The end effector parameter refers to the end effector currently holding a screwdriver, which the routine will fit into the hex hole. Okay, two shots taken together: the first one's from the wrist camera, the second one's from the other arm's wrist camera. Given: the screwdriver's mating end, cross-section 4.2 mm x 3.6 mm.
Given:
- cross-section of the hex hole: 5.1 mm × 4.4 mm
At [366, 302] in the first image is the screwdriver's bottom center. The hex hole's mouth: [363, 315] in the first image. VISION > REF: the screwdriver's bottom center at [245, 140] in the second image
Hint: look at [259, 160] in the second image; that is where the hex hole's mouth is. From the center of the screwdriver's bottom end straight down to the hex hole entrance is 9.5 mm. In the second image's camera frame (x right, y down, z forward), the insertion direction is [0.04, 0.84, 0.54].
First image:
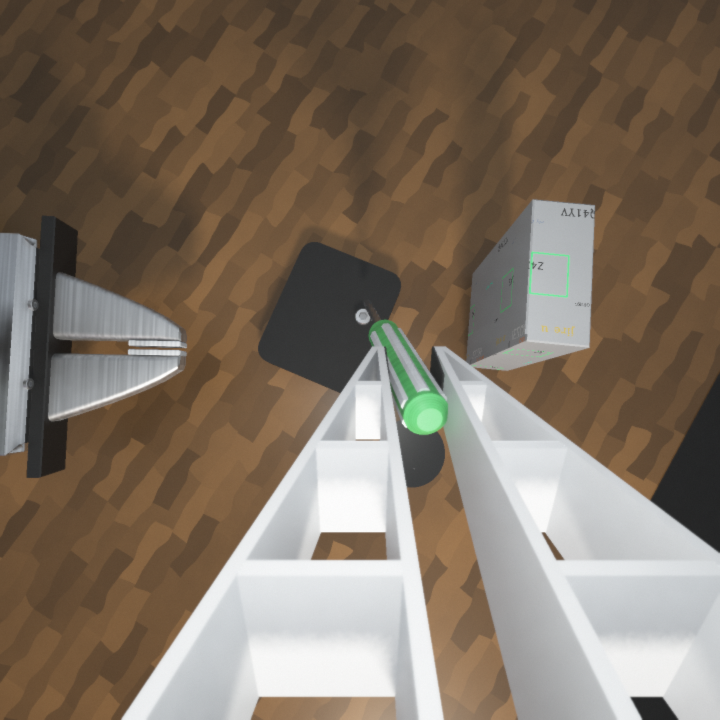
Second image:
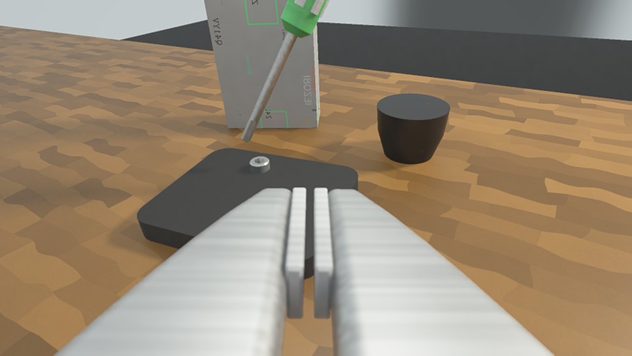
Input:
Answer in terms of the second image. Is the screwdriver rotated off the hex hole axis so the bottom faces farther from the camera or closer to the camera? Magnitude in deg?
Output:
closer, 2 deg
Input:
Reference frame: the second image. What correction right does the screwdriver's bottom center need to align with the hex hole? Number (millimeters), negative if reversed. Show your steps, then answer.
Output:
Bottom at [245, 140], hex hole at [259, 160]
Gap along the axis ≈ 9.5 mm
Pushed straight in, it lands at [248, 159]
Its miss has a component of 10.6 px left
Scale that way ≈ 2.26 px/mm
Offset = 10.6 / 2.26 = 4.7 mm
=> 4.7
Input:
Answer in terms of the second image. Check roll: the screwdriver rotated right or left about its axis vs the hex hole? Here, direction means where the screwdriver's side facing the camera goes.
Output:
right
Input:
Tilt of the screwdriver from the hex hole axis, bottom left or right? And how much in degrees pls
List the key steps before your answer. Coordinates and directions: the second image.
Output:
Bottom at [245, 140]
50 mm back along its center line: [294, 29]
If it were straight, that would be at [224, 15]
The difference has a component of 68.1 px right
At about 2.68 px/mm, that's 68.1 / 2.68 = 25.4 mm
Its tail end leans asin(25.4 / 50) = 31° that way, so its bottom points left
=> left, 31 deg
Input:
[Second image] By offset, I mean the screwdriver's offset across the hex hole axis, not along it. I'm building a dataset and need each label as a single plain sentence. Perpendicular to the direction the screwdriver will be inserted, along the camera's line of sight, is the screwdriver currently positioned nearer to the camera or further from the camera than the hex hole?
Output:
It is positioned further from the camera.
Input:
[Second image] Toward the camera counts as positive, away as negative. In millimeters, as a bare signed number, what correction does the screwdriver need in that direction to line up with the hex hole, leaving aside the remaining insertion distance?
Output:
3.0
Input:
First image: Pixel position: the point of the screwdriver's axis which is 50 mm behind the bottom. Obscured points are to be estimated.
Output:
[383, 333]
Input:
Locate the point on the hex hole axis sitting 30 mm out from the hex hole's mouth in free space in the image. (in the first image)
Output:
[363, 302]
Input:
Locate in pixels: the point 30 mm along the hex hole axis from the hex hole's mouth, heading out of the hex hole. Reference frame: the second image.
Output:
[249, 95]
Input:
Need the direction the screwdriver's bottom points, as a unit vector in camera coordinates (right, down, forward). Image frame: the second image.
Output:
[-0.45, 0.82, 0.35]
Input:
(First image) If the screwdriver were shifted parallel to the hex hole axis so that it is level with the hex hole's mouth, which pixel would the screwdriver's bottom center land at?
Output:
[366, 306]
